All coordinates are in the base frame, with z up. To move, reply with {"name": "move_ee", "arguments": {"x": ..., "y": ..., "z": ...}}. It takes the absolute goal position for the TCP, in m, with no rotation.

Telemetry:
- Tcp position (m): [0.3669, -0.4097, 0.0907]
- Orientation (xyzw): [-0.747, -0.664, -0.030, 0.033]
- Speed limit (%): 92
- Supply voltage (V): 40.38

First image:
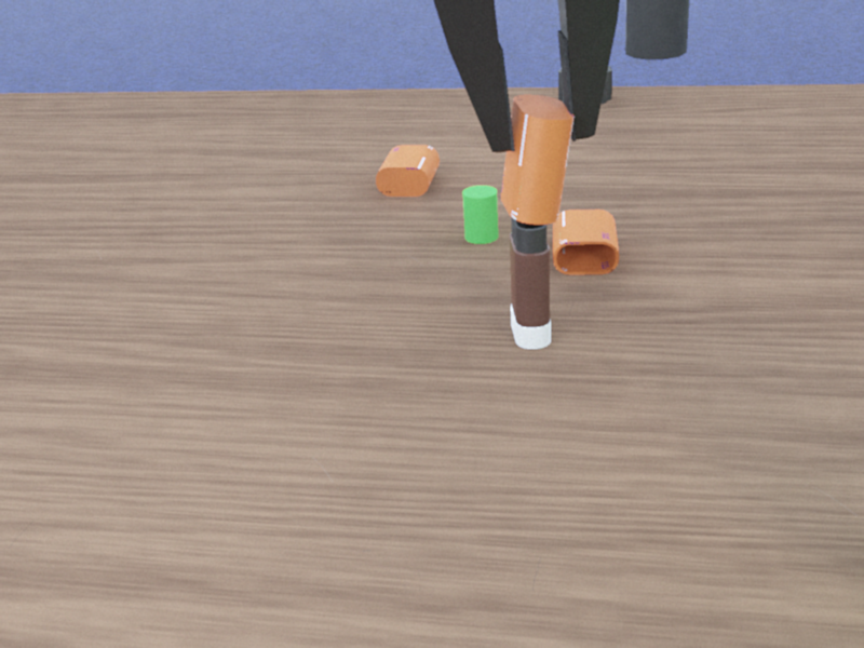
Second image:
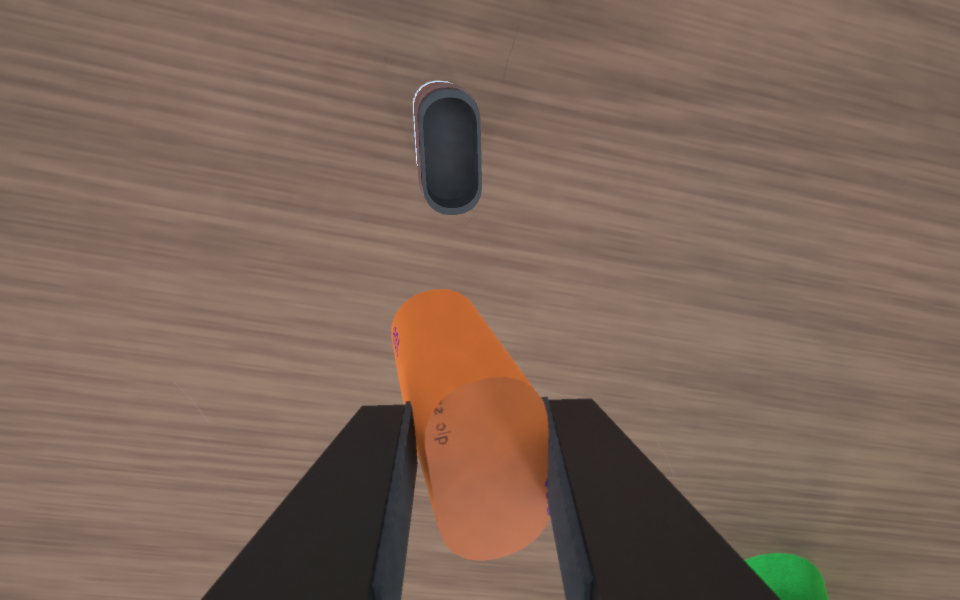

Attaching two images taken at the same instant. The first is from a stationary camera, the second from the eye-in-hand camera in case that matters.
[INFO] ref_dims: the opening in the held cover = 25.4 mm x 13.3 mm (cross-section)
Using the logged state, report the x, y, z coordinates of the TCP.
[0.3669, -0.4097, 0.0907]

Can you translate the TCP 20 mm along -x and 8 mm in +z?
{"name": "move_ee", "arguments": {"x": 0.3469, "y": -0.4097, "z": 0.0987}}
